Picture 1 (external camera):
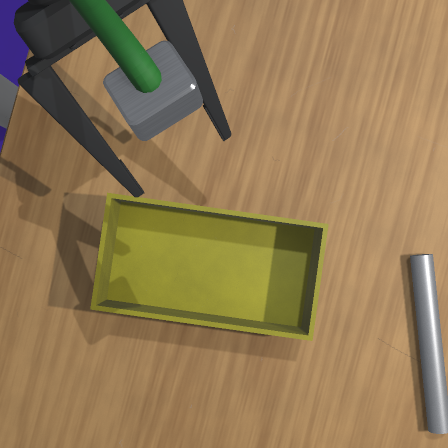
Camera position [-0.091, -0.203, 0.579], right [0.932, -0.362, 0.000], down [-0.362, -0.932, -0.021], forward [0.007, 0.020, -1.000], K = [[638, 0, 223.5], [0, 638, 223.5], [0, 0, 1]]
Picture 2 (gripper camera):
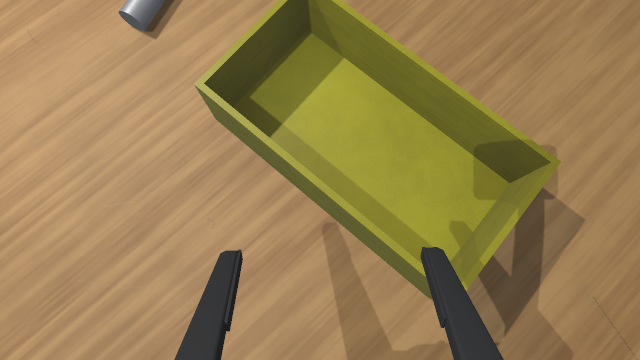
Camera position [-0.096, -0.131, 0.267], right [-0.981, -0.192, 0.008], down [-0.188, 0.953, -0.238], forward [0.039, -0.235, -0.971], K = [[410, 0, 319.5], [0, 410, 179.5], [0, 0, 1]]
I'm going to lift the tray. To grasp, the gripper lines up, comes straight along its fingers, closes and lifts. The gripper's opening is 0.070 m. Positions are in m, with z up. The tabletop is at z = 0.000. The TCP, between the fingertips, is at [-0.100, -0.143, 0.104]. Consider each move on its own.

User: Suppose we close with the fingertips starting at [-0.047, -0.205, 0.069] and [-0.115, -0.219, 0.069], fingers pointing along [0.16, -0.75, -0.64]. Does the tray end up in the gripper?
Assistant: No

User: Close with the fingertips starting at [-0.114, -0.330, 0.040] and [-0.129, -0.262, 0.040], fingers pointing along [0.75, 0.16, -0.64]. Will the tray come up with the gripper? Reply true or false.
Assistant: false

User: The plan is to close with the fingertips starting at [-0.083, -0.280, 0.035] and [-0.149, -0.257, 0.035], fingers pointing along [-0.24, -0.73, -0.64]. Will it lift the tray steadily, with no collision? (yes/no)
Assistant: no

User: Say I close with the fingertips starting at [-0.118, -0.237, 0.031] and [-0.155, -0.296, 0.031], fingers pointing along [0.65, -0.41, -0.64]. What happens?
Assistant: It's held firmly, and lifts cleanly.

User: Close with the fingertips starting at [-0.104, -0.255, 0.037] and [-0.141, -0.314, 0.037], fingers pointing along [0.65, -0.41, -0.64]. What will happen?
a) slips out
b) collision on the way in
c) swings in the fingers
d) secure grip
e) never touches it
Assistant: d

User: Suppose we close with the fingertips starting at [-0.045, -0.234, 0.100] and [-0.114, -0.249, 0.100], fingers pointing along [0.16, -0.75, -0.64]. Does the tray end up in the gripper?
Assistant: No.
